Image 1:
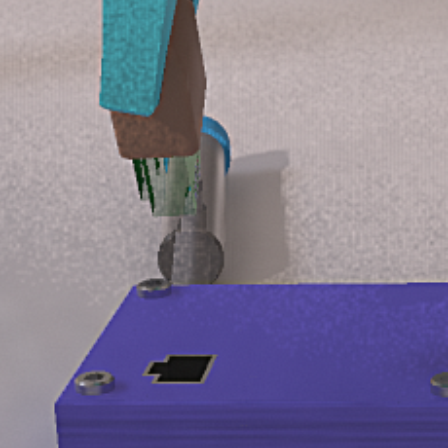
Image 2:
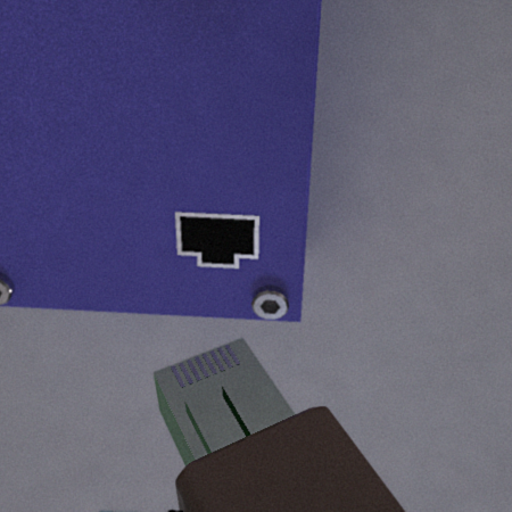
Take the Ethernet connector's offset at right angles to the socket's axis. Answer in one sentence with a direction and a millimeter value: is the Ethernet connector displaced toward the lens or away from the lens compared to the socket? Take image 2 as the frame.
It is displaced 1.3 mm toward the lens.
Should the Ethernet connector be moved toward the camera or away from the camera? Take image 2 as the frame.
away from the camera
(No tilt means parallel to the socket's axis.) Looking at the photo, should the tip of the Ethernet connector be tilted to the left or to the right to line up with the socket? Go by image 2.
To the right.
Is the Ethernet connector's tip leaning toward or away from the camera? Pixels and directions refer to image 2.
It's leaning away from the camera.
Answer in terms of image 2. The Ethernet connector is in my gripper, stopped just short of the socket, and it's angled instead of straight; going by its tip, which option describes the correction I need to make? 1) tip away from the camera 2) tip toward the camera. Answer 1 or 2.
2
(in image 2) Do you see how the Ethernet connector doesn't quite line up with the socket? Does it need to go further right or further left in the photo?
It needs to go further left.
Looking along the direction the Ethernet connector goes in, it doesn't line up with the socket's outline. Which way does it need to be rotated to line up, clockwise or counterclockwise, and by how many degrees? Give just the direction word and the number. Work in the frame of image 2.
clockwise 3
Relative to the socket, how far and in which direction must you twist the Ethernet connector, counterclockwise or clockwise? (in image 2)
Twist it 3° clockwise.
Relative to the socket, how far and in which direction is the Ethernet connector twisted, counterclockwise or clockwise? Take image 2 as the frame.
It's twisted 3° counterclockwise.
